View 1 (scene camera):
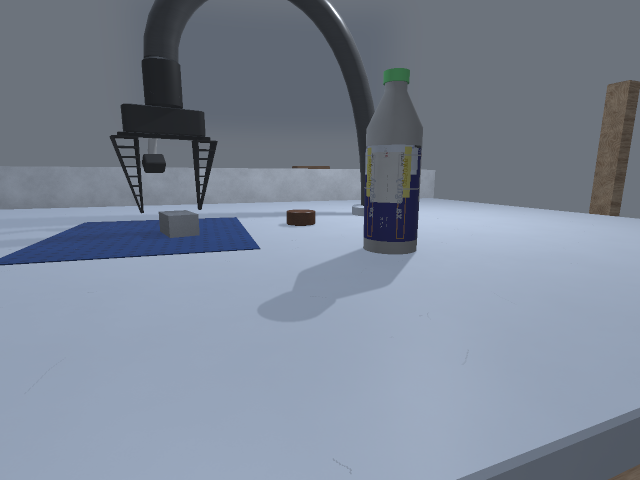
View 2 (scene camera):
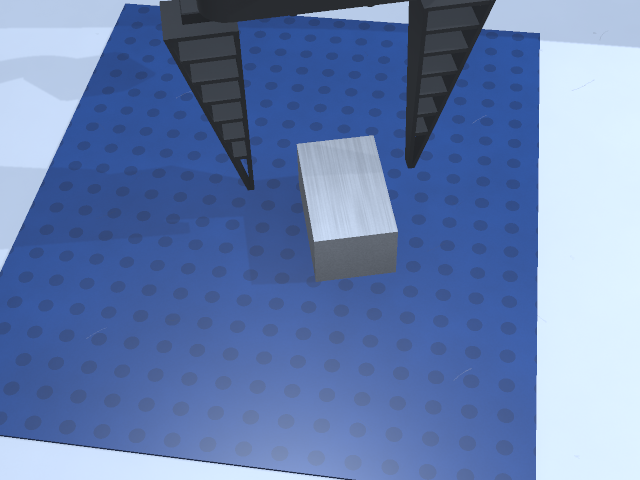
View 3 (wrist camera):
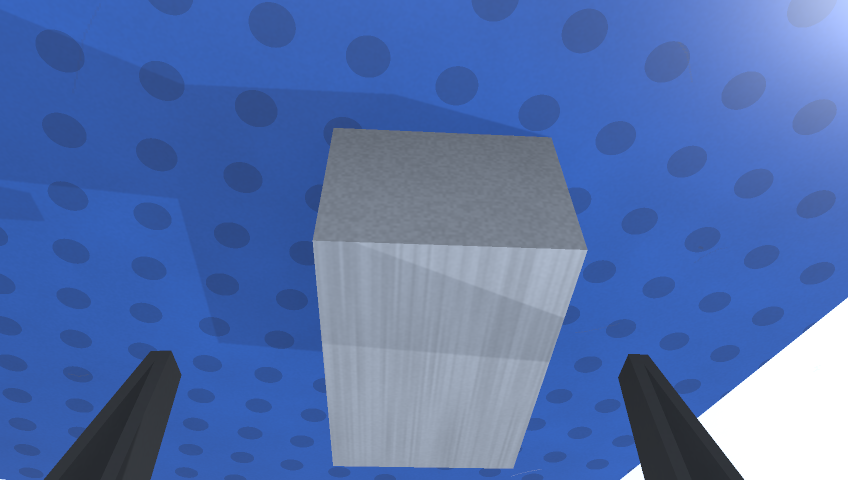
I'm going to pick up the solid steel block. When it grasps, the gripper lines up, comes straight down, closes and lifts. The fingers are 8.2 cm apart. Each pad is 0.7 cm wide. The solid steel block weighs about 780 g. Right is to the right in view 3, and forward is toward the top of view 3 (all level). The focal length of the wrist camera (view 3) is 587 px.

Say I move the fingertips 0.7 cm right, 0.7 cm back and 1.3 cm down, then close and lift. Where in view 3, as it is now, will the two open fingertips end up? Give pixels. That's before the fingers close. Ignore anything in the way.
[240, 330] and [634, 334]

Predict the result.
It's held firmly, and lifts cleanly.

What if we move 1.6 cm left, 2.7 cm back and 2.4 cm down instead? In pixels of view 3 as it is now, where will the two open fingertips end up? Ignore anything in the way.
[170, 351] and [506, 353]

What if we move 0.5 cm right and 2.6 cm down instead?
[236, 261] and [613, 265]

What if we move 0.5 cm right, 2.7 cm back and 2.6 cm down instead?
[260, 341] and [592, 344]
